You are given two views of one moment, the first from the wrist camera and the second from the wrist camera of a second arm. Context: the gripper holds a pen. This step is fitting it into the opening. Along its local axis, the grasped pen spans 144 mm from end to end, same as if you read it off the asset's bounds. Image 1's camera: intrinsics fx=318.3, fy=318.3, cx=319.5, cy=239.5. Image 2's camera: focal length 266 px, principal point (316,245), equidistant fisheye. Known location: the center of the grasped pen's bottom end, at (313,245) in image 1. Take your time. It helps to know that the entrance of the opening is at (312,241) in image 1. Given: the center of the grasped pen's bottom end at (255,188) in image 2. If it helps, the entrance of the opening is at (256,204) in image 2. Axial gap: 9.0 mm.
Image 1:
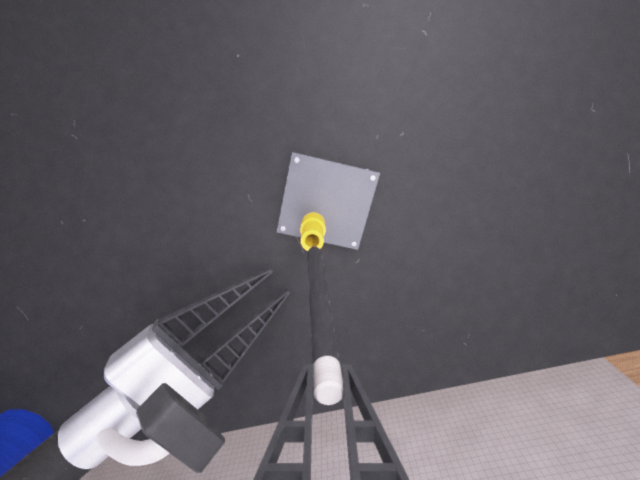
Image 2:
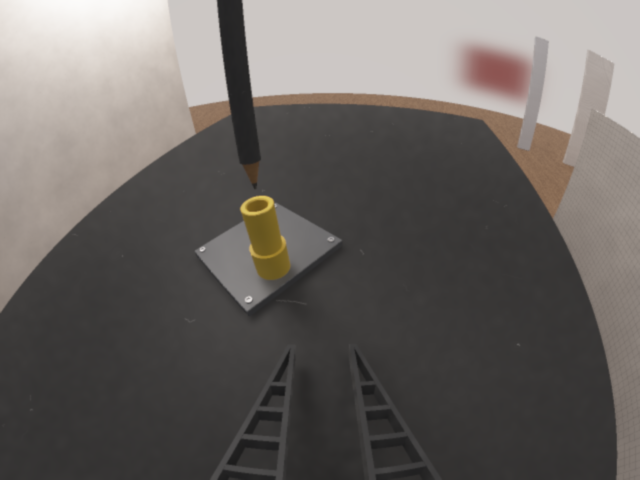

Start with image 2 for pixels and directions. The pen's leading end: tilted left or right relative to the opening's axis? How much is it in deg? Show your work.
Leading end at (255,188)
50 mm back along its center line: (239,90)
If it were straight, that would be at (234,91)
The difference has a component of 5.0 px right
At about 2.32 px/mm, that's 5.0 / 2.32 = 2.2 mm
Its rear end leans asin(2.2 / 50) = 3° that way, so its leading end points left
Answer: Left, 3°

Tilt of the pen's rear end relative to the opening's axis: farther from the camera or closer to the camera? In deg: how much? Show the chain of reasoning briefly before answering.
If it were straight, the pen would be seen about 62° from end-on
It's seen about 64° from end-on
Its rear end leans 64 - 62 = 2° farther from the camera, so its leading end points closer to the camera
Answer: Farther, 2°

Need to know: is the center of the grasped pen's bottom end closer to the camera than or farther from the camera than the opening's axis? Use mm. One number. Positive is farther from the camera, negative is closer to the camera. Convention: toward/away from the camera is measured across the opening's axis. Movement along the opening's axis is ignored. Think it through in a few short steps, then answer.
Image 2: leading end at (255,188), opening at (256,204)
Image 1: leading end at (313,245), opening at (312,241)
Let g be the gap along the axis, d the offset away from image 2's camera, and s the offset to the right in image 2
s ≈ 1.1 mm
In image 2 it looks 8.1 mm out along the axis: 0.85 g + 0.52 d = 8.1
In image 1 it looks 3.1 mm out along the axis: 0.35 g - 0.76 d + 0.55 s = 3.1
Solving: g = 9.0 mm, d = 0.9 mm
Answer: 0.9
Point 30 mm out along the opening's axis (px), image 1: (311,255)
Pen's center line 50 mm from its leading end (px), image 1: (316,274)
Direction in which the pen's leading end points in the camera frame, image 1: [-0.06, -0.34, 0.94]
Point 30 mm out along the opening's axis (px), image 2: (244,152)
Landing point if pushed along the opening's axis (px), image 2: (258,203)
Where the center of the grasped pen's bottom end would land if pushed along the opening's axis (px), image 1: (313,241)
